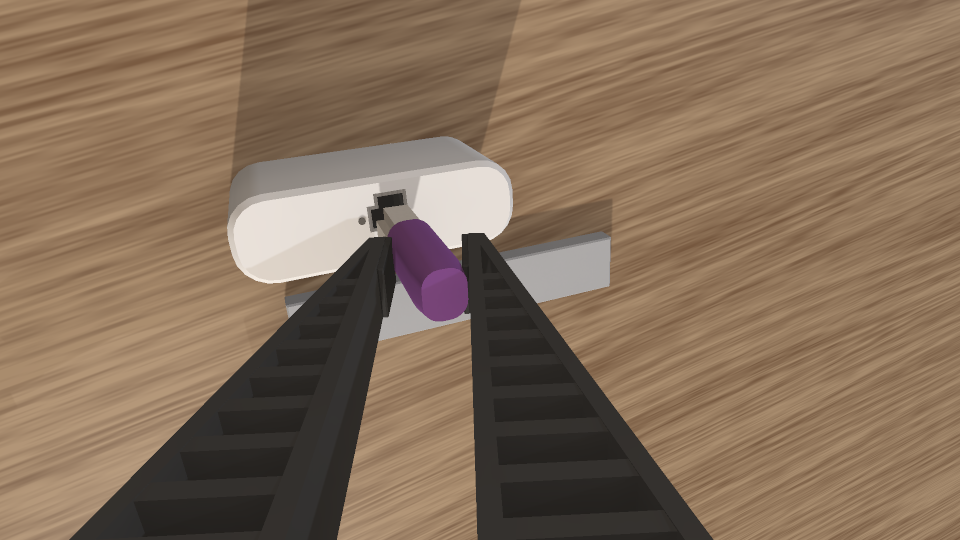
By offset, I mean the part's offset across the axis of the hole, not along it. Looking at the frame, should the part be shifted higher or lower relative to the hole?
Higher
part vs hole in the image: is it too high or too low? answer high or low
low
